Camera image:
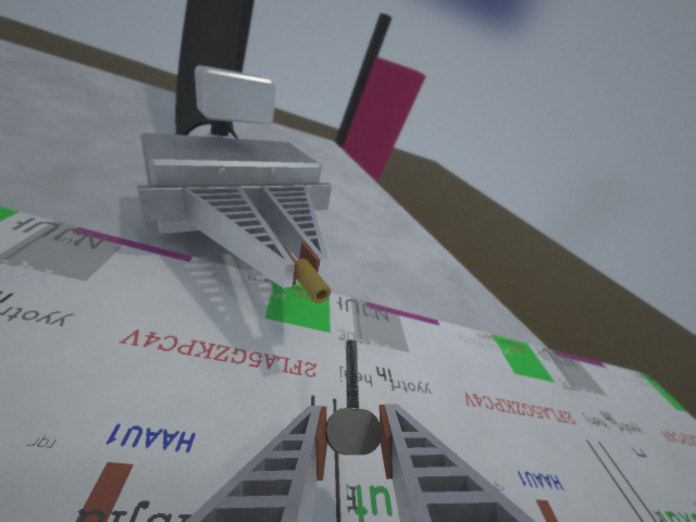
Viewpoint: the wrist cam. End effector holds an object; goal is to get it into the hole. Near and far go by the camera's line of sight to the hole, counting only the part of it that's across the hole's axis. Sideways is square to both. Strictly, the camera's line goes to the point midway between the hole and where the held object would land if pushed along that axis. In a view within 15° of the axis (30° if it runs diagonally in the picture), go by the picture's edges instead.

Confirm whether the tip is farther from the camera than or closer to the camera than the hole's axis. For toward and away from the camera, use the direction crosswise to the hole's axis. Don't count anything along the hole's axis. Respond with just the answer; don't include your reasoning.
farther
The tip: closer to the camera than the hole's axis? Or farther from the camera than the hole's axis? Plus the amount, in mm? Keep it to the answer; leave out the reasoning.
5 mm farther
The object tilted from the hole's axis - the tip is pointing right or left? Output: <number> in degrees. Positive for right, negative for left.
33
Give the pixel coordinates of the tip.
(351, 341)
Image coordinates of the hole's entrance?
(322, 295)
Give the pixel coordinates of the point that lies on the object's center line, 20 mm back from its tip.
(352, 391)
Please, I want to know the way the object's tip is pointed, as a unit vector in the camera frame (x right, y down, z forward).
[-0.02, -0.77, 0.64]
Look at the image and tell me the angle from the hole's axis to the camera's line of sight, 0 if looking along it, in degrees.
50
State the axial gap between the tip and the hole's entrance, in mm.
25
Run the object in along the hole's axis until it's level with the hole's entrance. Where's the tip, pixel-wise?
(322, 303)
